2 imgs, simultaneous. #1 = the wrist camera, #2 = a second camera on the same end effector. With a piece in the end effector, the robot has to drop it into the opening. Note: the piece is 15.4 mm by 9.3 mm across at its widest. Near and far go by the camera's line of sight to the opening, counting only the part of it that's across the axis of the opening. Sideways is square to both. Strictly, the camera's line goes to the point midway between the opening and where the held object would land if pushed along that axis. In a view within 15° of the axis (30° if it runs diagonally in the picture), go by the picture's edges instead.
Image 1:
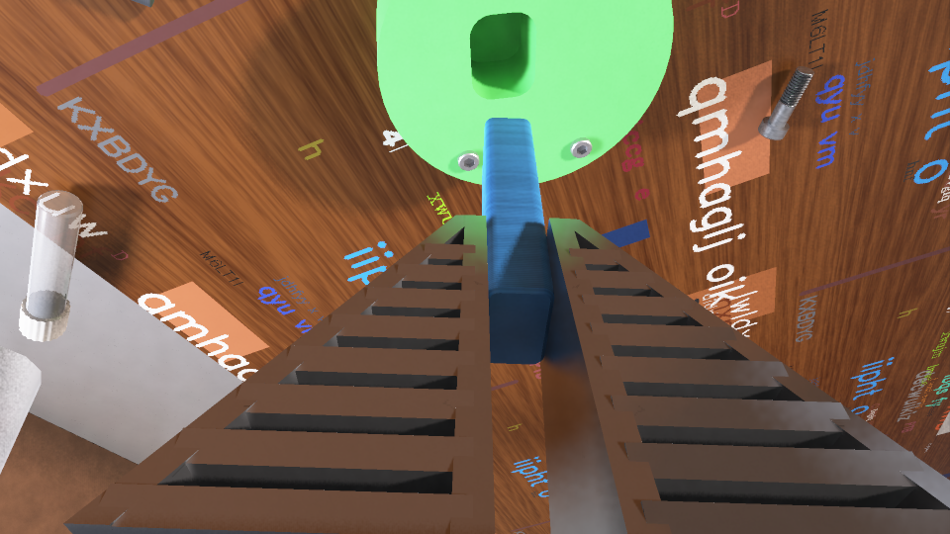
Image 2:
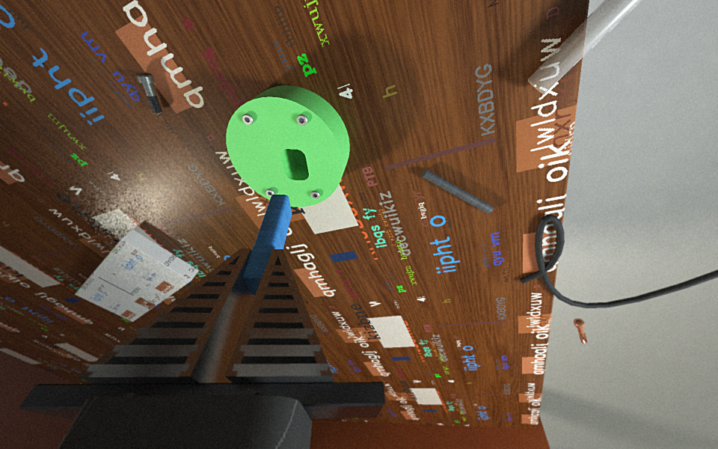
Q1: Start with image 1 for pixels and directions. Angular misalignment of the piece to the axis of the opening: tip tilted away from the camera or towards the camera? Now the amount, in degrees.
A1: Away, 8 deg
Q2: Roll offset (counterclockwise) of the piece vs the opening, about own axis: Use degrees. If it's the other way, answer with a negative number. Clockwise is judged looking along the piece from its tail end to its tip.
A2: -5
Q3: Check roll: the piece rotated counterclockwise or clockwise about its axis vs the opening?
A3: Clockwise
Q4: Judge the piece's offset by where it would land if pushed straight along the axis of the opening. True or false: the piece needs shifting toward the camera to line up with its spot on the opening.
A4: False
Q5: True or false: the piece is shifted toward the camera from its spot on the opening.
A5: True
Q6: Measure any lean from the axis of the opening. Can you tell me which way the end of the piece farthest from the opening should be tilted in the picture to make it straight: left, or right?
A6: Right
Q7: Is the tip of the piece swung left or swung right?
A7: It's swung right.
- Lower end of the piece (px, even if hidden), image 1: (505, 151)
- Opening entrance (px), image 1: (503, 58)
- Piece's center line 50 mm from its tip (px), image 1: (516, 325)
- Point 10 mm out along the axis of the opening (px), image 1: (509, 77)
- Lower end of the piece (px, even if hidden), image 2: (282, 204)
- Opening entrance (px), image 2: (295, 165)
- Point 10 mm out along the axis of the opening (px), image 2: (290, 172)
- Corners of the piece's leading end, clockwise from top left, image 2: (272, 194), (287, 194), (291, 213), (277, 213)
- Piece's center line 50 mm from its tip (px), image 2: (258, 284)
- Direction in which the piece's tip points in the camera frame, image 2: [-0.02, -0.72, 0.70]
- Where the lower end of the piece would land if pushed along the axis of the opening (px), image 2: (304, 167)
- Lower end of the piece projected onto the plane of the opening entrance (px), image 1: (479, 55)
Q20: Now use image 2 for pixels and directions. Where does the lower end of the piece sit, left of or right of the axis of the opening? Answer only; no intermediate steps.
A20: Right
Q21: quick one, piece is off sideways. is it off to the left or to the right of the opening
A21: to the right
